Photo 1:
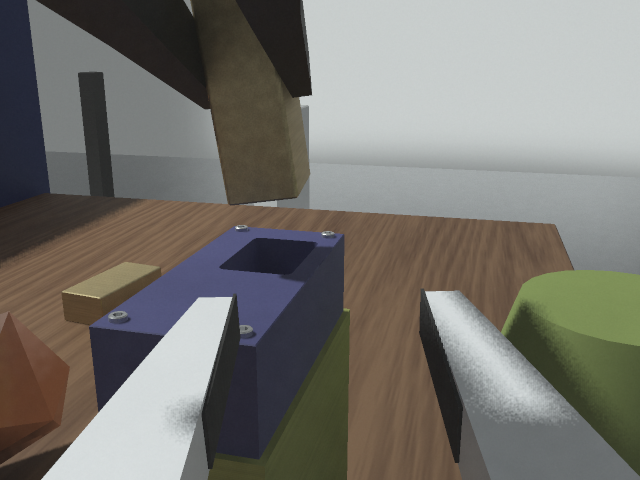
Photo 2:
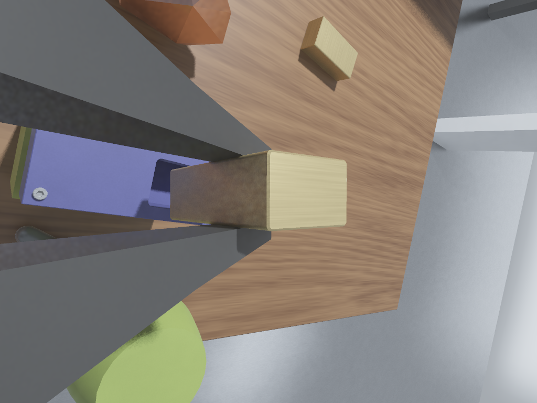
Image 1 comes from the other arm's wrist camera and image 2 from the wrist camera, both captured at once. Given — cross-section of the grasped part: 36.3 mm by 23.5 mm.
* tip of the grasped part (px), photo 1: [272, 189]
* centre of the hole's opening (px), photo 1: [271, 254]
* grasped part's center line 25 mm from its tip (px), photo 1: [260, 117]
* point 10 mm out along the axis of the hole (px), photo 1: [270, 227]
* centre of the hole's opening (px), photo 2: [186, 188]
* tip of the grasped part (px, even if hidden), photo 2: [204, 195]
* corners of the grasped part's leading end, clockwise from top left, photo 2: [171, 170], [234, 175], [234, 216], [170, 218]
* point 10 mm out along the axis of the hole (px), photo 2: [194, 190]
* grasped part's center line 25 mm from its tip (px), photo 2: [231, 194]
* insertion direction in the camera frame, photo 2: [-0.63, -0.14, 0.76]
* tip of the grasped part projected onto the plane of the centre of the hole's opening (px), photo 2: [184, 190]
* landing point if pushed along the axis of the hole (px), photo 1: [273, 255]
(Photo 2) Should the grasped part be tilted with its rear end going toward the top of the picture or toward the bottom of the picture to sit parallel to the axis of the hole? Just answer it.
down
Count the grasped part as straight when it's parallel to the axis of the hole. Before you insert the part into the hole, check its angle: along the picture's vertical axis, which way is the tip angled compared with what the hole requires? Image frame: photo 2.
Down
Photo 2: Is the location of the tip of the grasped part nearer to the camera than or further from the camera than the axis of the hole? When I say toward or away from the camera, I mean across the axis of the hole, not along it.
nearer
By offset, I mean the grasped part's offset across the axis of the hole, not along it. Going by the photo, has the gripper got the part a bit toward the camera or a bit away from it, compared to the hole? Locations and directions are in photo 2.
A bit toward the camera, 0.9 mm.
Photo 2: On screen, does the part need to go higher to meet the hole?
Yes
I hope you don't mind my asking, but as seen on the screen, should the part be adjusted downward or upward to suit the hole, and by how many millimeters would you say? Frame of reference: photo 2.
Upward, 1.1 mm
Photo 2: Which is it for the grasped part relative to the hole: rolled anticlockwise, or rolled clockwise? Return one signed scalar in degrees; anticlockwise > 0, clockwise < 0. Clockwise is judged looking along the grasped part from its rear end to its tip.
9
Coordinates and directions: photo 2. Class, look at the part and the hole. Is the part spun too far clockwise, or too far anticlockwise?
anticlockwise
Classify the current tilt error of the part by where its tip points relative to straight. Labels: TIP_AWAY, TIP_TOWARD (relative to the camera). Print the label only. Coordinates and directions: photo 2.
TIP_AWAY
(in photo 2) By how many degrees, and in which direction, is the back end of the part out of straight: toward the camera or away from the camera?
3°, toward the camera
